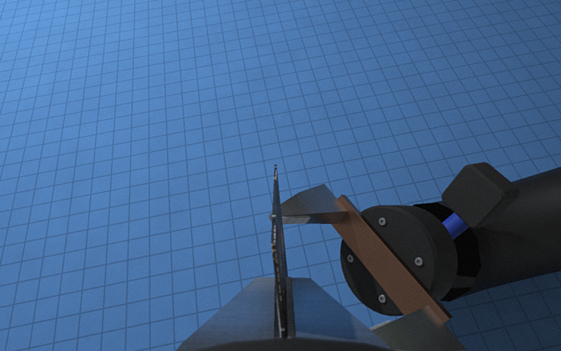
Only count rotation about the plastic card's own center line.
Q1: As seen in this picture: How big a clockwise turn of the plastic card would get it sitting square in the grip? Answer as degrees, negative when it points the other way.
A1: +7
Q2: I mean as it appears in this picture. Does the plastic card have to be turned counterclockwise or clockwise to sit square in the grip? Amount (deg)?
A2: Clockwise, 7°
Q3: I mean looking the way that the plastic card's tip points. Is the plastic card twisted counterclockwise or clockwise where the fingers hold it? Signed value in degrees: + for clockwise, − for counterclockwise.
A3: -7
